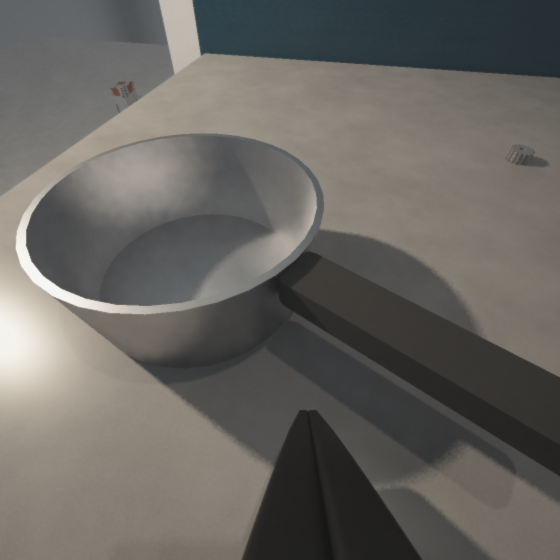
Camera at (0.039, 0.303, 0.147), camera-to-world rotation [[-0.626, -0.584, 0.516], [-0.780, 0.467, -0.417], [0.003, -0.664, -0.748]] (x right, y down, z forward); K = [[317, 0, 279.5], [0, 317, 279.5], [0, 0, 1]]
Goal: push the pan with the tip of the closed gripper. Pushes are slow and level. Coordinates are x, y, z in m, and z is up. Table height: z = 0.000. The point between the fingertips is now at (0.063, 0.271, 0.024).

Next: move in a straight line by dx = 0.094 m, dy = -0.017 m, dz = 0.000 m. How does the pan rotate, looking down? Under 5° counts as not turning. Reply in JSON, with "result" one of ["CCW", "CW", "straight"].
{"result": "straight"}

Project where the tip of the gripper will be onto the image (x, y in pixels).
(214, 260)

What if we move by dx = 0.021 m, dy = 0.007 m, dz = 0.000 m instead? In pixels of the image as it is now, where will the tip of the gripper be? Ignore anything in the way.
(258, 390)

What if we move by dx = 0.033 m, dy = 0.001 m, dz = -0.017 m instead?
(255, 376)
